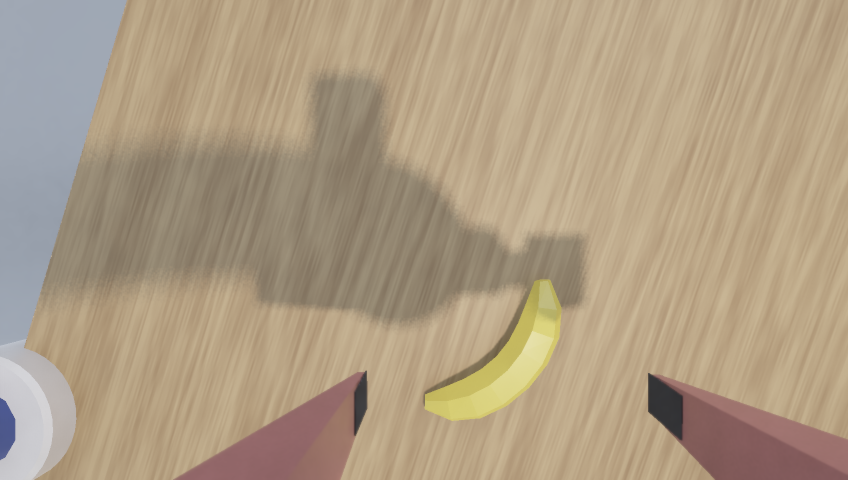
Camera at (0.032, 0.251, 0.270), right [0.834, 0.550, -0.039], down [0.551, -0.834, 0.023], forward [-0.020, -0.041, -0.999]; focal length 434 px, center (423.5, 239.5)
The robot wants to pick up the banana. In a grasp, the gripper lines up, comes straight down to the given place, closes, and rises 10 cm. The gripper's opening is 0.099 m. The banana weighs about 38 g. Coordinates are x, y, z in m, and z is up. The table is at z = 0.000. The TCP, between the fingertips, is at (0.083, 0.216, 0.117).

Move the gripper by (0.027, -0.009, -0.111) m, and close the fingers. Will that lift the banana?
Yes
